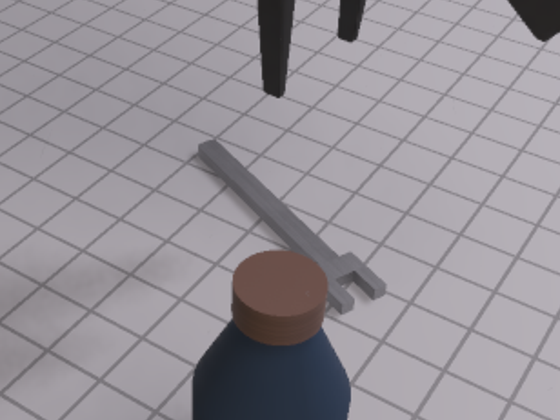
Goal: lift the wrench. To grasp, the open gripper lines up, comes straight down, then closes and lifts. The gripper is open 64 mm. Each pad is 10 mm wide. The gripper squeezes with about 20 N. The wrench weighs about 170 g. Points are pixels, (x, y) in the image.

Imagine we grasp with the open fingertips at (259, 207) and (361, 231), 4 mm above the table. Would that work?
No.
